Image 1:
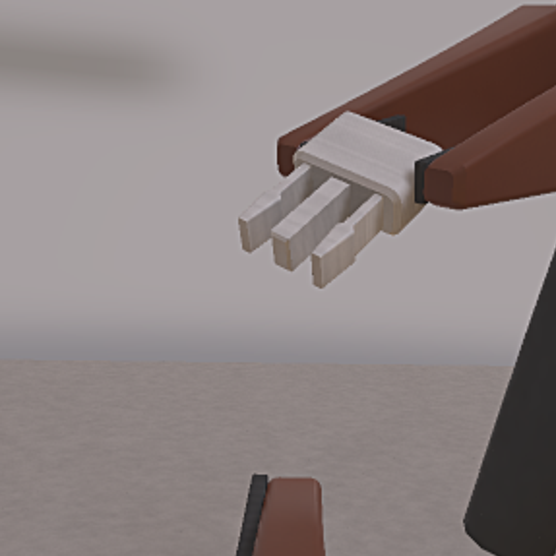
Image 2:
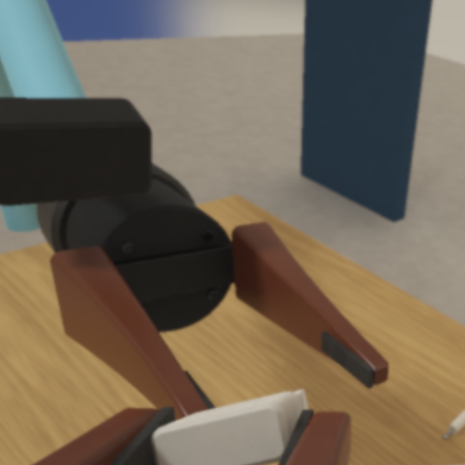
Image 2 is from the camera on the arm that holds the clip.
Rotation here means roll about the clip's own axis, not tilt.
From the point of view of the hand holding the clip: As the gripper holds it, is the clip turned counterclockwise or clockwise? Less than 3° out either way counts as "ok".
counterclockwise
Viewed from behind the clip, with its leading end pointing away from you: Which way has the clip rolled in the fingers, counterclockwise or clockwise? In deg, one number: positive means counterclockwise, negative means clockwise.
14.2
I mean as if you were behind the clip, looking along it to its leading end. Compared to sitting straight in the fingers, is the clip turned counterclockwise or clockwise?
counterclockwise
